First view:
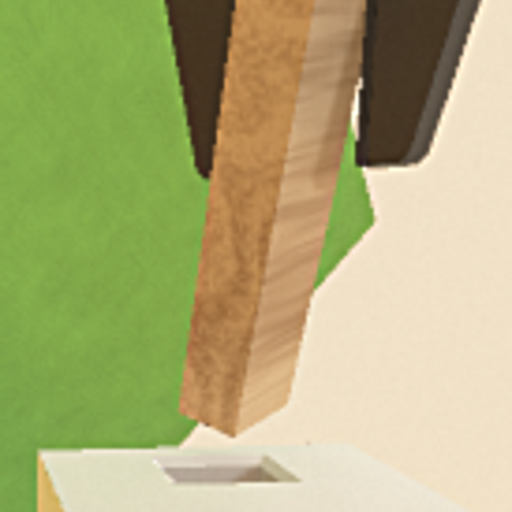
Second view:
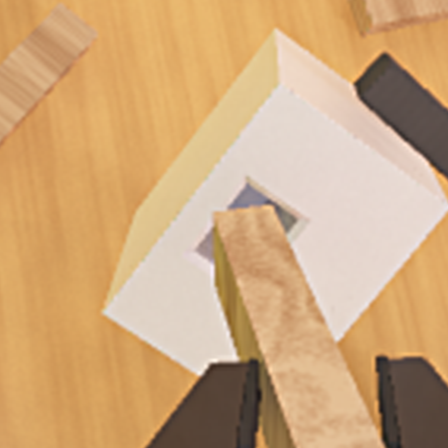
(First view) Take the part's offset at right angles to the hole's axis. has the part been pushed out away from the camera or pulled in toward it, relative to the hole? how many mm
pushed out away from the camera, 2.4 mm

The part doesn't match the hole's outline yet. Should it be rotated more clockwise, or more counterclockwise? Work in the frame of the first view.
It should be rotated more clockwise.

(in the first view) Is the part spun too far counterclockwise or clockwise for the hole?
Counterclockwise

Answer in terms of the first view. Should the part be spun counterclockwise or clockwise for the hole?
Clockwise

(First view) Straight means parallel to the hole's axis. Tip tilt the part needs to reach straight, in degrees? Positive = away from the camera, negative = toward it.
-16°

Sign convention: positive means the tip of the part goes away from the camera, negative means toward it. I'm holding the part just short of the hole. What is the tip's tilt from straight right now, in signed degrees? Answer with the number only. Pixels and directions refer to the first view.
16

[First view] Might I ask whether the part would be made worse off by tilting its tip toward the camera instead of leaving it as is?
No

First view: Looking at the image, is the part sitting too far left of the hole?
No

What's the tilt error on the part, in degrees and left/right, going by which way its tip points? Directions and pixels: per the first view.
5° left

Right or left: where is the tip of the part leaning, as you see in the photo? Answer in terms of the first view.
left

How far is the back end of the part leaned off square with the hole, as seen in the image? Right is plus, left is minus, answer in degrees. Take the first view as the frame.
5°
